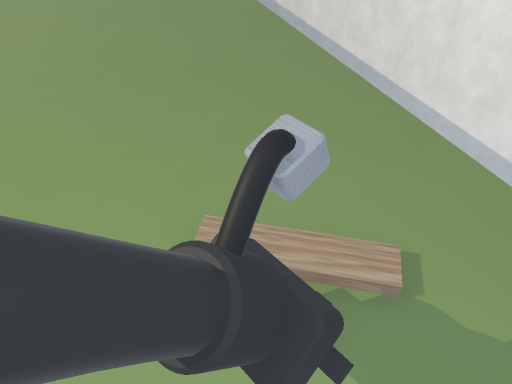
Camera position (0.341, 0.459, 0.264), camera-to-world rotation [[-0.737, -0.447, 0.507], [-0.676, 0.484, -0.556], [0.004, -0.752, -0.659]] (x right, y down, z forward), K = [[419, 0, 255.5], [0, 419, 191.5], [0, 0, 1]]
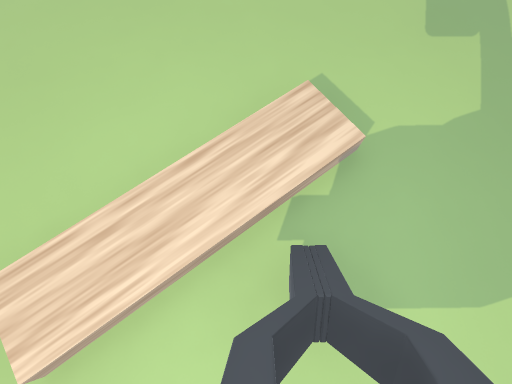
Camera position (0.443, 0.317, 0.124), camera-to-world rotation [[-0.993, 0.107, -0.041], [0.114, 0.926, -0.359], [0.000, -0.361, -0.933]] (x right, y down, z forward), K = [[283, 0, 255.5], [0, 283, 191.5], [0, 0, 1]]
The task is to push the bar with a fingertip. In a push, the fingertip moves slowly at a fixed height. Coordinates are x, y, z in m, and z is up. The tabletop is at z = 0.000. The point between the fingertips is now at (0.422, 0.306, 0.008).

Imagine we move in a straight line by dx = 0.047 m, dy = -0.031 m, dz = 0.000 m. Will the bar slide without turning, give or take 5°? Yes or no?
Yes

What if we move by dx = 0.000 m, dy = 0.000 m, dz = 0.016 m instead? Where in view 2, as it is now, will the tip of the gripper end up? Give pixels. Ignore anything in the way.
(314, 260)

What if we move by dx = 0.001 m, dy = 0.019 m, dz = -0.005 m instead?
(311, 315)

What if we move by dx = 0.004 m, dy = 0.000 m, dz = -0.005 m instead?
(295, 268)
